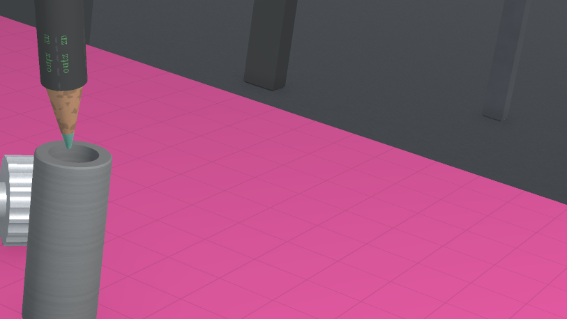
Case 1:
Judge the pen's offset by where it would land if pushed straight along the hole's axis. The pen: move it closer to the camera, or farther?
Closer
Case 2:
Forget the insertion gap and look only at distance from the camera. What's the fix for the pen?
Move it toward the camera.
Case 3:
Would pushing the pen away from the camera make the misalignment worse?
Yes
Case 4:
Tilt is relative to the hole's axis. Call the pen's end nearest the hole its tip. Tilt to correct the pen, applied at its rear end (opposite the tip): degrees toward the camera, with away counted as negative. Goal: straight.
-9°
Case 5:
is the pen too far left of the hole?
yes
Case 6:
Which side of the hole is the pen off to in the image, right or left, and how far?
Left, 1.3 mm
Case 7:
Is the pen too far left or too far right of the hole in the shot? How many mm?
Left, 1.3 mm
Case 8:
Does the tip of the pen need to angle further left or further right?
Further left
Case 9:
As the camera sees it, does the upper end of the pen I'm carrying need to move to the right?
Yes
